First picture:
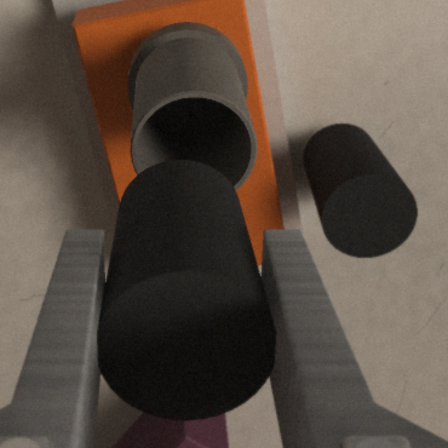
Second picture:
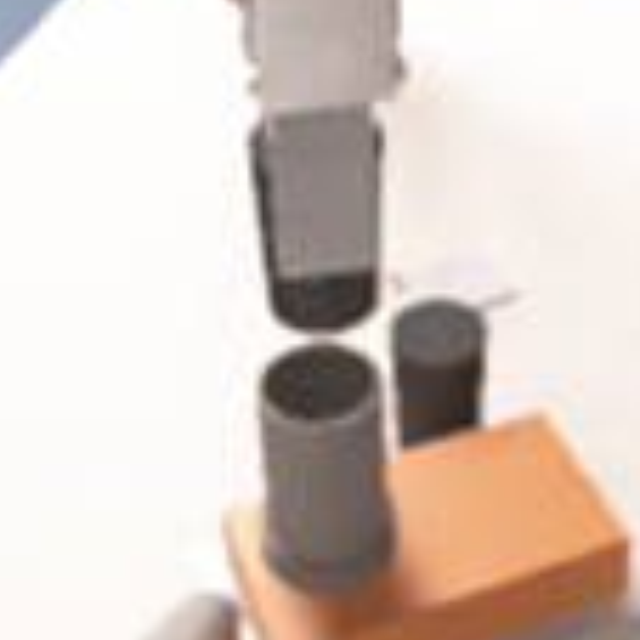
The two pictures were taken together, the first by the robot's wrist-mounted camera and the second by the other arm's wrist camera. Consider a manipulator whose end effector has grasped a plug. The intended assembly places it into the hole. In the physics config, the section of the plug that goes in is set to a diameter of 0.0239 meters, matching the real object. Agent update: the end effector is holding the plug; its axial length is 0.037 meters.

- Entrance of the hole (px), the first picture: [193, 150]
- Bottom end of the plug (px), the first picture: [179, 215]
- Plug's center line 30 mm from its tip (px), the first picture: [184, 316]
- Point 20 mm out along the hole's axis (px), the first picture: [198, 196]
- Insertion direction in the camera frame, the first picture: [0.00, -0.36, 0.93]
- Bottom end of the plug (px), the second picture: [324, 299]
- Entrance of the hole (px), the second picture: [319, 381]
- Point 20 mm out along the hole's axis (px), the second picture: [313, 305]
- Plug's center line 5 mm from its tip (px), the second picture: [323, 279]
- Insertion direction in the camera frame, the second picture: [0.01, 0.87, 0.50]
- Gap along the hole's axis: 23.9 mm
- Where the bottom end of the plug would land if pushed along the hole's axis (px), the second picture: [329, 392]
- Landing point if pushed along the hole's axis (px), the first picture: [177, 158]
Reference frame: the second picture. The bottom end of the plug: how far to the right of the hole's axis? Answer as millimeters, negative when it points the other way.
2.1
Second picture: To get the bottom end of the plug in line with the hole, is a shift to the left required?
Yes
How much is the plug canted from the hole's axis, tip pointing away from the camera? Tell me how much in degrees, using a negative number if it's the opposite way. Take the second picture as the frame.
0
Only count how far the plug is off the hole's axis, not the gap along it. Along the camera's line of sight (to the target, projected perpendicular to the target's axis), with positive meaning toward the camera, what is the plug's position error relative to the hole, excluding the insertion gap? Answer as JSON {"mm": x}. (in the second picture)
{"mm": 3.3}
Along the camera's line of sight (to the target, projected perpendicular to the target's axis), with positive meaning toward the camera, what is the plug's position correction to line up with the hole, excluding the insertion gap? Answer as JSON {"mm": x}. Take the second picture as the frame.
{"mm": -3.3}
